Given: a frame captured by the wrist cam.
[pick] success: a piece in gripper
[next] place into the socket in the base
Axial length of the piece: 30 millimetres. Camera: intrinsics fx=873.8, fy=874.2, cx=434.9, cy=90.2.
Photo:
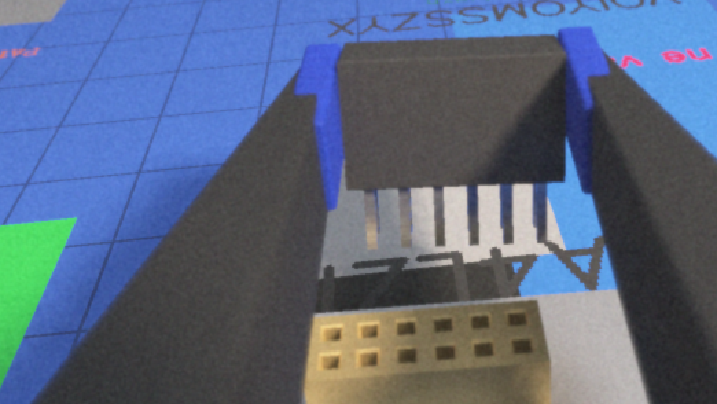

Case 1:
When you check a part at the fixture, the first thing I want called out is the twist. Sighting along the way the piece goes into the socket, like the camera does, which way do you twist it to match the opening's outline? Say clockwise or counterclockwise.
counterclockwise

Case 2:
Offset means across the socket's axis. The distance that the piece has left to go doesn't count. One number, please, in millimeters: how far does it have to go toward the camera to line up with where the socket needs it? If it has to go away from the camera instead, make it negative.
+19.8 mm

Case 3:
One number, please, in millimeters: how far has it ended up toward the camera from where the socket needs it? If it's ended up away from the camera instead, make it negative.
-19.8 mm

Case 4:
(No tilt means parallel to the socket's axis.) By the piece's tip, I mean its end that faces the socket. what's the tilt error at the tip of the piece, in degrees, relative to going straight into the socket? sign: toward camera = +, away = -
+11°

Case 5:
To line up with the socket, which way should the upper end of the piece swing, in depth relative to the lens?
Toward the lens

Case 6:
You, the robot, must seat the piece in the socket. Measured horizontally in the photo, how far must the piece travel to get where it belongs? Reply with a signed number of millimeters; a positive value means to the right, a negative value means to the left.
-5.7 mm

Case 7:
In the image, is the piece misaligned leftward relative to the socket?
No

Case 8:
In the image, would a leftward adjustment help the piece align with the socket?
Yes

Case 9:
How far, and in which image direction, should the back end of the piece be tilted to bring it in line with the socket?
2° to the left

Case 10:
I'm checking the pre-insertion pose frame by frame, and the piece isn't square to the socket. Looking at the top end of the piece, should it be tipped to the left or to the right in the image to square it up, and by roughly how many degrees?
To the left, about 2°
